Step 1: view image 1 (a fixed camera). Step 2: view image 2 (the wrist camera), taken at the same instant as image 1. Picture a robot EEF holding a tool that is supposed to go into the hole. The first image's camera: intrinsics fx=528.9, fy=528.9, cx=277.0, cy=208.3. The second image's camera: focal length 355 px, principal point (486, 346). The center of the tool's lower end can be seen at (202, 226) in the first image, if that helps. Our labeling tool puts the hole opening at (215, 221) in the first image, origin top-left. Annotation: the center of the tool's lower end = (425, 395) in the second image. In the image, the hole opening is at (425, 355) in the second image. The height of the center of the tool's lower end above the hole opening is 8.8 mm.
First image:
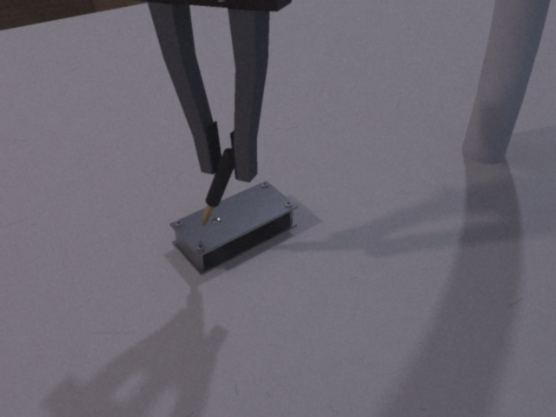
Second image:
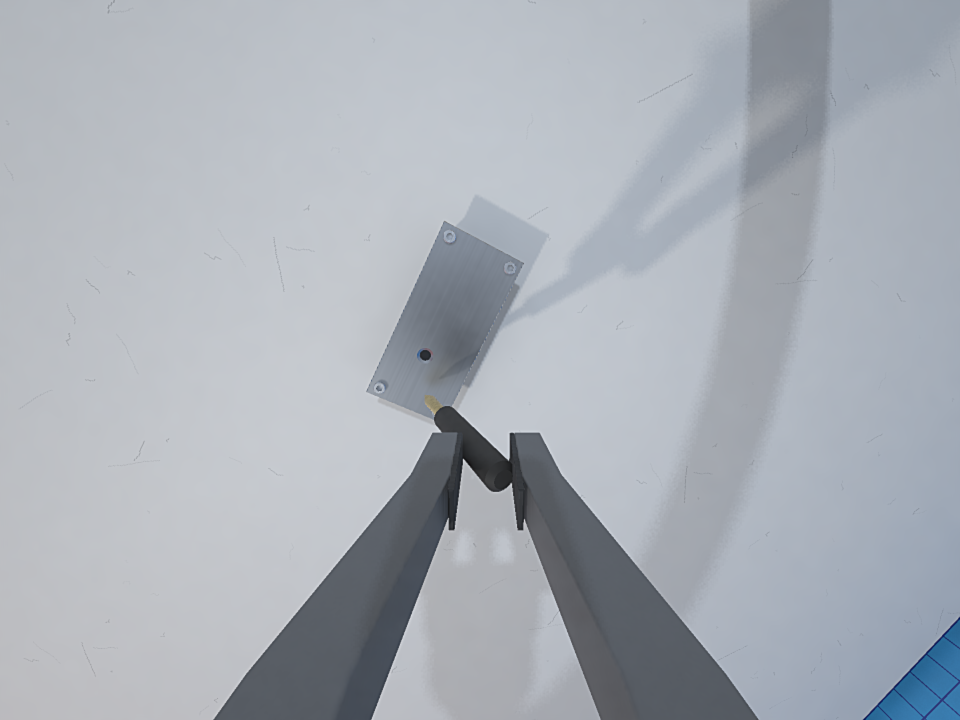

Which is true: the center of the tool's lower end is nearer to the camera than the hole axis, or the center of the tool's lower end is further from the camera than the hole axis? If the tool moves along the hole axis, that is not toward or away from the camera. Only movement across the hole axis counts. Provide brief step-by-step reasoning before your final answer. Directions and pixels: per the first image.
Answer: The first image: tip at (202, 226), hole at (215, 221)
The second image: tip at (425, 395), hole at (425, 355)
Let g be the gap along the axis, d the offset away from the first image's camera, and s the offset to the right in the first image
s ≈ -10.4 mm
In the first image it looks -3.4 mm out along the axis: 0.75 g + 0.66 d + 0.01 s = -3.4
In the second image it looks 19.2 mm out along the axis: 0.26 g - 0.6 d - 0.76 s = 19.2
Solving: g = 8.8 mm, d = -15.0 mm
So: Nearer
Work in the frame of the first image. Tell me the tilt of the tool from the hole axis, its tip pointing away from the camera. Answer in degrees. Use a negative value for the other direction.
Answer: 12
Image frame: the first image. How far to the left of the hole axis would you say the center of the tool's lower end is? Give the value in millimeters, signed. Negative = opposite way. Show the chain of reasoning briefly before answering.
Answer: Tip at (202, 226), hole at (215, 221)
Gap along the axis ≈ 8.8 mm
Pushed straight in, it lands at (203, 235)
Its miss has a component of 13.5 px to the left
Scale that way ≈ 1.3 px/mm
Offset = 13.5 / 1.3 = 10.4 mm
So: 10.4
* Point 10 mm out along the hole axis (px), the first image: (215, 211)
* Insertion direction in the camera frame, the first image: [-0.02, 0.77, 0.64]
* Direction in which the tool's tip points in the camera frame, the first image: [-0.34, 0.62, 0.71]
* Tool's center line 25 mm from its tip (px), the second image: (441, 413)
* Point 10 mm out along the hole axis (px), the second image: (423, 360)
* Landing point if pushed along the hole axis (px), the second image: (426, 389)
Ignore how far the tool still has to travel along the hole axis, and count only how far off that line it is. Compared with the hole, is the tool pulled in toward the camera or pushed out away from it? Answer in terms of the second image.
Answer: Pushed out
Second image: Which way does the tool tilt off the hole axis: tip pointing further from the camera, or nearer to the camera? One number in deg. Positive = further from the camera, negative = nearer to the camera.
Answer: 6
